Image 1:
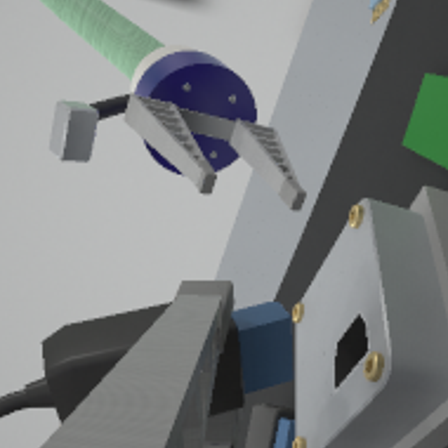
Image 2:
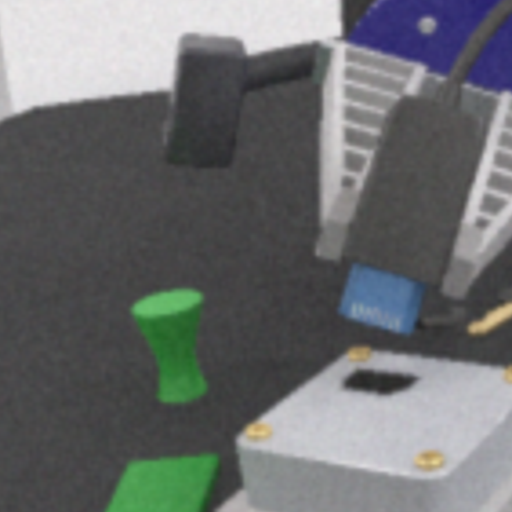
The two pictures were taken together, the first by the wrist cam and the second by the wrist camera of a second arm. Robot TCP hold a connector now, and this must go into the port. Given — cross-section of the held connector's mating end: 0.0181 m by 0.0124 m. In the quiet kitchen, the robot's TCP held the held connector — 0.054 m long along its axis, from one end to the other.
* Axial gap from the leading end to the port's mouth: 17 mm
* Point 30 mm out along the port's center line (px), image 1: (229,324)
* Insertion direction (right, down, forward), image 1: [0.95, 0.25, 0.17]
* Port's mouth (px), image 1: (349,349)
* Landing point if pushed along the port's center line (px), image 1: (346,348)

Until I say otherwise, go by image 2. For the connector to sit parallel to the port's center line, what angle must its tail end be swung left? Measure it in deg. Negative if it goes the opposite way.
22
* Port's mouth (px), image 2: (377,382)
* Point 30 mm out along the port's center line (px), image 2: (366,267)

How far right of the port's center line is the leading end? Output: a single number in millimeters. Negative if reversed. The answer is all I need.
1

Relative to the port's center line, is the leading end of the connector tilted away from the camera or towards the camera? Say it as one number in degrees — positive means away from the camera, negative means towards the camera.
-14

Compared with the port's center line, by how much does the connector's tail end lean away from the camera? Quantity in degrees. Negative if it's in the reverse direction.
14

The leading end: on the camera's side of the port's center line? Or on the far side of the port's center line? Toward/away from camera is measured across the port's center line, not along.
Camera's side

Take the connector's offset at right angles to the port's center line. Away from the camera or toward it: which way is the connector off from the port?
toward
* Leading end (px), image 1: (282,335)
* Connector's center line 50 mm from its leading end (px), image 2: (438,124)
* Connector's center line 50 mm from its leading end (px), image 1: (72,387)
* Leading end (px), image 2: (375,323)
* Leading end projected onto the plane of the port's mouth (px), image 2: (380,385)

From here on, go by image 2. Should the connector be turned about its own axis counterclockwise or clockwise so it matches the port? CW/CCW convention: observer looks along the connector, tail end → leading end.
Clockwise

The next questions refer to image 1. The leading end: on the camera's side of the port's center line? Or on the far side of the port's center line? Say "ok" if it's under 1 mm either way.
Far side

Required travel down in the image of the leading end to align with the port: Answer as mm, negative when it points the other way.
0
